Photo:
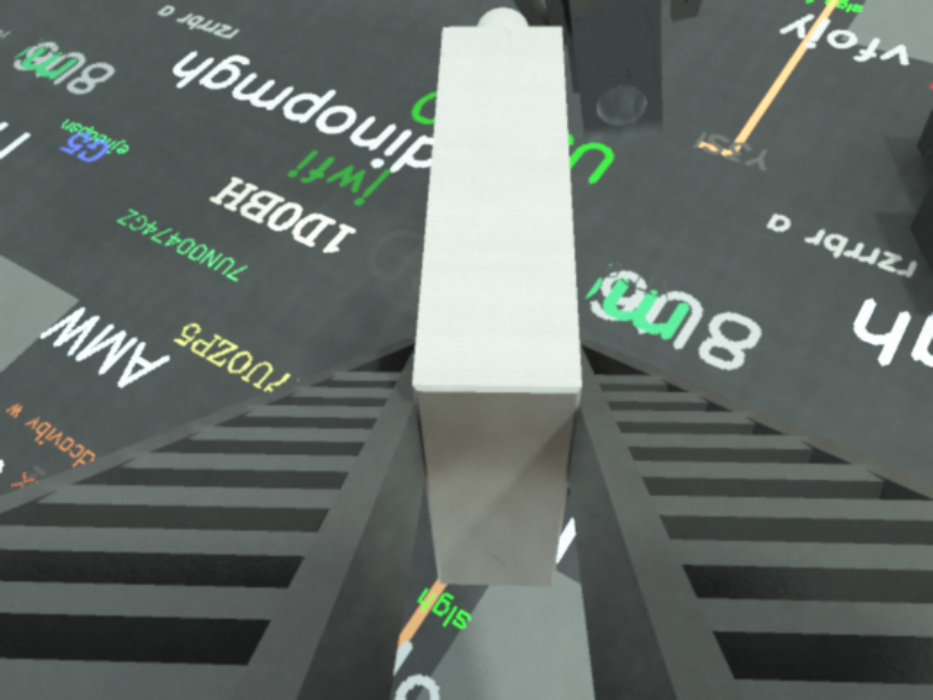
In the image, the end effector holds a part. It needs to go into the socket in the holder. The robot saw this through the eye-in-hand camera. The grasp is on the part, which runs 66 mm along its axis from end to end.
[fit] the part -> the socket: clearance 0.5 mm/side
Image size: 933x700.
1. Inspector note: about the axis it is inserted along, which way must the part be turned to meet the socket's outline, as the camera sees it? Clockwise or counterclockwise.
counterclockwise
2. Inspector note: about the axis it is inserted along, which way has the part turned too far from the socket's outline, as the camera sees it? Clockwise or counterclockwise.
clockwise
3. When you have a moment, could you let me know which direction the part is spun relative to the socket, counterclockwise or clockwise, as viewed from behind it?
Clockwise
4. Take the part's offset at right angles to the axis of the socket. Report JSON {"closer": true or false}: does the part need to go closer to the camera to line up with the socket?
{"closer": true}
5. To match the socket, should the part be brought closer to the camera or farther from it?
Closer
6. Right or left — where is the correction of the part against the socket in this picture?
Right
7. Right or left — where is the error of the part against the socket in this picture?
Left
